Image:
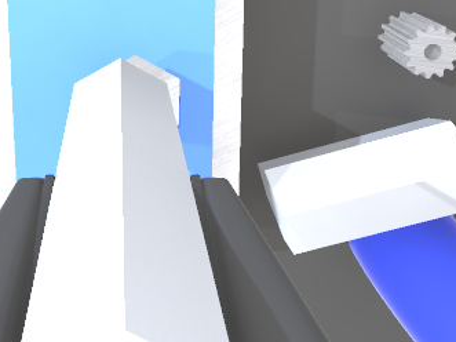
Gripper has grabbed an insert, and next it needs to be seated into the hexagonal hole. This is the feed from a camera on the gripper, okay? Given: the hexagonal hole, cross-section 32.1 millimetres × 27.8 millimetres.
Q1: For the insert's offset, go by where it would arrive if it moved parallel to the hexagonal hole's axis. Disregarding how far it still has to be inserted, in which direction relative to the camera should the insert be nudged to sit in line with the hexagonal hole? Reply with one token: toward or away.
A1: away
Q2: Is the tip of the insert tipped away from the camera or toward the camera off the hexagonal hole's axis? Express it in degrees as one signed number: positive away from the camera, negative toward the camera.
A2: 0
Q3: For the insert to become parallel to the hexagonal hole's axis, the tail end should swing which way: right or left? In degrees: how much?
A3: 0°
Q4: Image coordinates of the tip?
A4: x=121, y=108
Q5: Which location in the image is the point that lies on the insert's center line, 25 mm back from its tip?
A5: x=121, y=171
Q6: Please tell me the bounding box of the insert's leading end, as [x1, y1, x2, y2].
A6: [74, 61, 166, 154]
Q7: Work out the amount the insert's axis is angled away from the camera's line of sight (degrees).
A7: 31°
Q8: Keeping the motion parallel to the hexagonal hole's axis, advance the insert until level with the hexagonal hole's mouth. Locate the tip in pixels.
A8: x=120, y=89
